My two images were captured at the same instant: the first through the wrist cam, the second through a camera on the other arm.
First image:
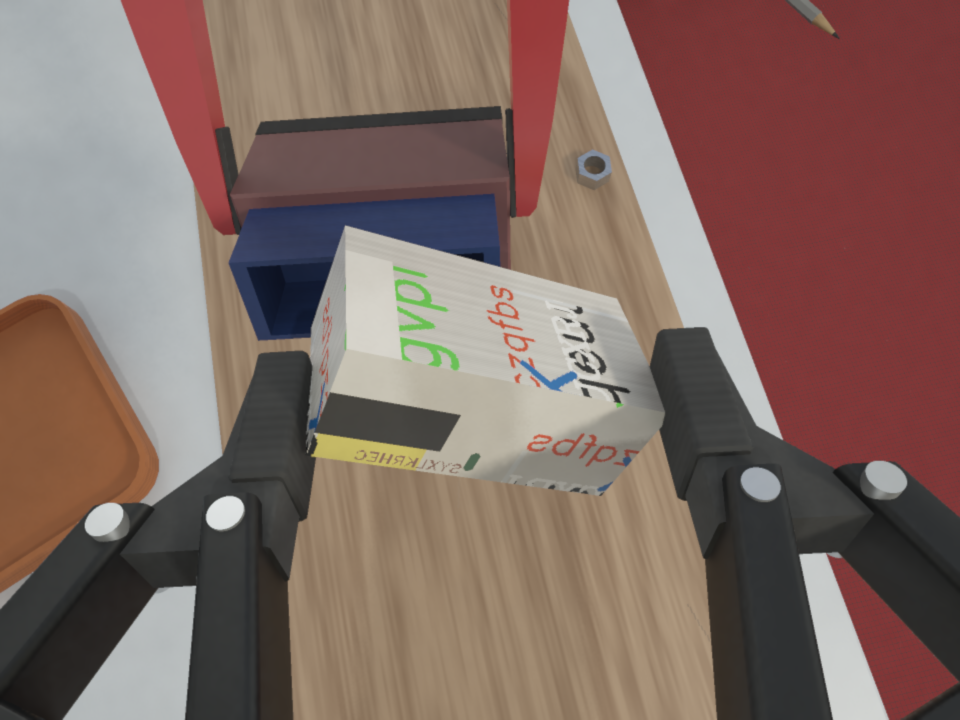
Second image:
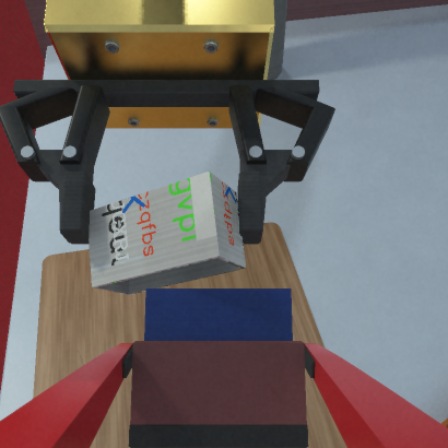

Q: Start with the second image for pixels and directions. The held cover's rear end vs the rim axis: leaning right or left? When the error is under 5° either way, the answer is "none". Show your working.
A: Leading end at (168, 278)
20 mm back along its center line: (163, 223)
If it were straight, that would be at (169, 223)
The difference has a component of 6.4 px left
At about 2.82 px/mm, that's 6.4 / 2.82 = 2.3 mm
Its rear end leans asin(2.3 / 20) = 7° that way, so its leading end points right
=> left
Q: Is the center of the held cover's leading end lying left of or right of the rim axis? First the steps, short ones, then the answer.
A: Leading end at (168, 278), rim at (218, 293)
Gap along the axis ≈ 5.6 mm
Pushed straight on, it lands at (168, 294)
Its miss has a component of 50.2 px left
Scale that way ≈ 2.9 px/mm
Offset = 50.2 / 2.9 = 17.3 mm
=> left
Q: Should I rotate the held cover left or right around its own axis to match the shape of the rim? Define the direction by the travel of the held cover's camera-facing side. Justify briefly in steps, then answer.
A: Across its leading end, its midline runs from (111, 291) to (233, 263)
Matched to the rim, that would run from (96, 286) to (239, 270)
So it's rolled about 26° left
=> right
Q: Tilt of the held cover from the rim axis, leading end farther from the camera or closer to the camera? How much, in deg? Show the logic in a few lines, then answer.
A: Leading end at (168, 278)
20 mm back along its center line: (163, 223)
If it were straight, that would be at (169, 223)
The difference has a component of 0.0 px closer to the camera
At about 0.98 px/mm, that's 0.0 / 0.98 = 0.0 mm
Its rear end leans asin(0.0 / 20) = 0° that way
=> 0°
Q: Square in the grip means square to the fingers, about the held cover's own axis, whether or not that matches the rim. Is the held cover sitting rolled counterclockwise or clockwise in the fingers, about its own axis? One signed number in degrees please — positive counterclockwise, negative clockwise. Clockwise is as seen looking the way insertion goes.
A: -26
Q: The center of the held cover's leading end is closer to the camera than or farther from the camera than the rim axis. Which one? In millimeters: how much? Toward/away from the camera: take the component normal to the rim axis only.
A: farther, 1.2 mm
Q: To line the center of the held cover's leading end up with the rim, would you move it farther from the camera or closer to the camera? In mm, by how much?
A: closer, 1.2 mm
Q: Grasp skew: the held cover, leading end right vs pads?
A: yes
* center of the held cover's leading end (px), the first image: (467, 311)
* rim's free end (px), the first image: (372, 296)
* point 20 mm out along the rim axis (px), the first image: (362, 374)
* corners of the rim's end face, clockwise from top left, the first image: (228, 262), (499, 246), (502, 326), (258, 340)
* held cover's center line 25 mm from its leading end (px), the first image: (490, 417)
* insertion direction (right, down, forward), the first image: [-0.03, -0.70, 0.71]
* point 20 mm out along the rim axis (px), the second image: (218, 238)
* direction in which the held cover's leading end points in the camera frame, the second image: [0.11, 0.98, -0.19]
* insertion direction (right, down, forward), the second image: [0.00, 0.98, -0.19]
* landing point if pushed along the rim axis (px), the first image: (466, 291)
